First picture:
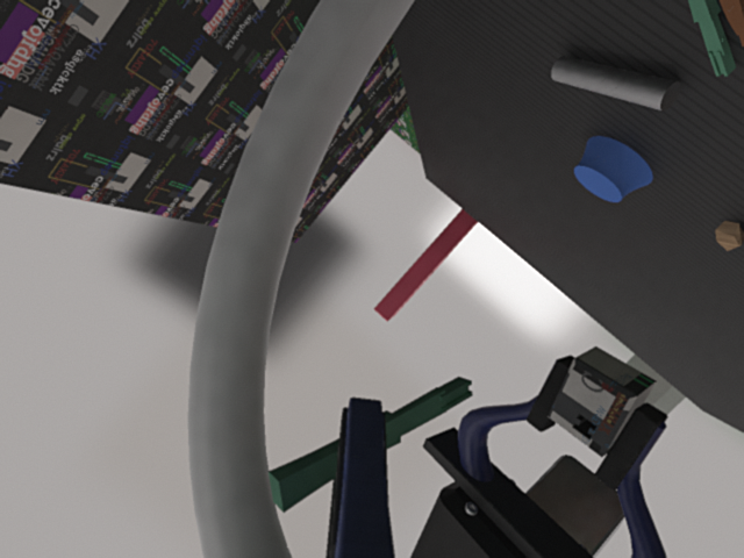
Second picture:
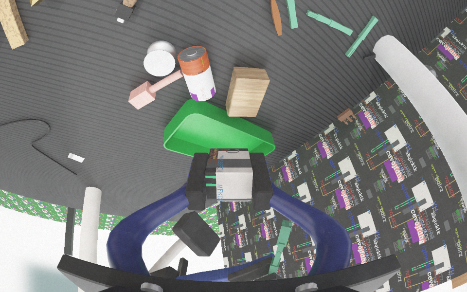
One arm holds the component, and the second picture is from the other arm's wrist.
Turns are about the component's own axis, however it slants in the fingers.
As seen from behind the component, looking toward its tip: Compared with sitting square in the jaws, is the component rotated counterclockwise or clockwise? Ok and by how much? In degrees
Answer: counterclockwise, 22°
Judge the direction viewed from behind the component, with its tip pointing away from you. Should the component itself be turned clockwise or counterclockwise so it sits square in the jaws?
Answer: clockwise
